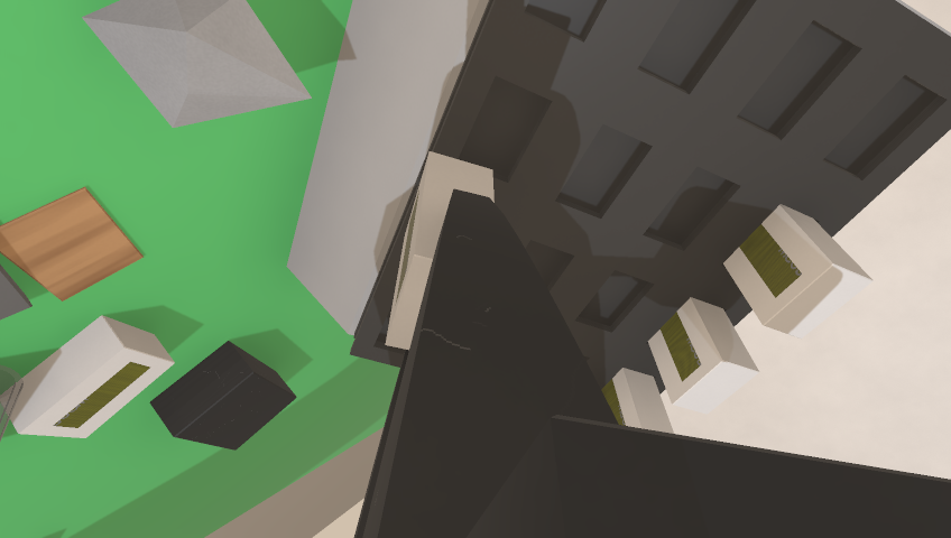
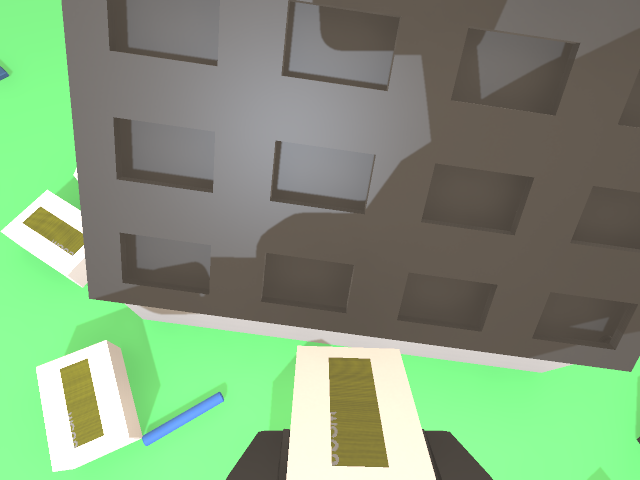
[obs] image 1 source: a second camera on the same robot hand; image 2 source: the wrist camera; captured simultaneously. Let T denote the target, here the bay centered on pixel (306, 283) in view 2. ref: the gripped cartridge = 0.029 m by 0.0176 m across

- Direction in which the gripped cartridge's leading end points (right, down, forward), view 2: [0.00, -0.39, 0.92]
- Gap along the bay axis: 2.7 cm
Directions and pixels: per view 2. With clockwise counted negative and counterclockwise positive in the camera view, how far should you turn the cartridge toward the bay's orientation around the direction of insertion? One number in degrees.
-5°
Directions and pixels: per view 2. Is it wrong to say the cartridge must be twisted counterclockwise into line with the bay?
Yes
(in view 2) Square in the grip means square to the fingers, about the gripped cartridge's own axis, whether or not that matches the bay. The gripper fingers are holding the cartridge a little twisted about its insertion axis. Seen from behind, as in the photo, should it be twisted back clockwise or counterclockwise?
Counterclockwise
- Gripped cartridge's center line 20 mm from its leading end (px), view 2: [351, 426]
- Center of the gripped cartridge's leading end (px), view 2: [346, 371]
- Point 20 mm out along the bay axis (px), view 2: [302, 315]
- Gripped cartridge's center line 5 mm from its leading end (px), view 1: [445, 213]
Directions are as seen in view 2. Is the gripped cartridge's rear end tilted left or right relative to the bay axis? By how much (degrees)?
2 degrees right
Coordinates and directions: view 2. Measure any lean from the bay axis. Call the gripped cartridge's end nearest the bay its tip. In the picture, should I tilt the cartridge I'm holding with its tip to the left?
No
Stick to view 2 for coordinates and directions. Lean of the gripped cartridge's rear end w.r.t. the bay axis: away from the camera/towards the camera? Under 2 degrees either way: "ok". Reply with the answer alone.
ok
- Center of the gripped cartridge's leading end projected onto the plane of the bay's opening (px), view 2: [344, 319]
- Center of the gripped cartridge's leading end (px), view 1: [446, 203]
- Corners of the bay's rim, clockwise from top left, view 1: [495, 75], [552, 101], [508, 183], [456, 162]
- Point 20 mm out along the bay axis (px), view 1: [506, 163]
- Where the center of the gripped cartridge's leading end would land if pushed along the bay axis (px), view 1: [448, 159]
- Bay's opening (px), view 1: [502, 133]
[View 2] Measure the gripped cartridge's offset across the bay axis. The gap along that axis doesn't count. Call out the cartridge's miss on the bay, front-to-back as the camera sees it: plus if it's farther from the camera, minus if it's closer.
+14 mm
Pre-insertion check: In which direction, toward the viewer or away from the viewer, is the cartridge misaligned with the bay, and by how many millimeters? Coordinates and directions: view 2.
Away from the viewer, 14 mm
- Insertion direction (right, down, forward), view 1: [-0.02, -0.64, 0.77]
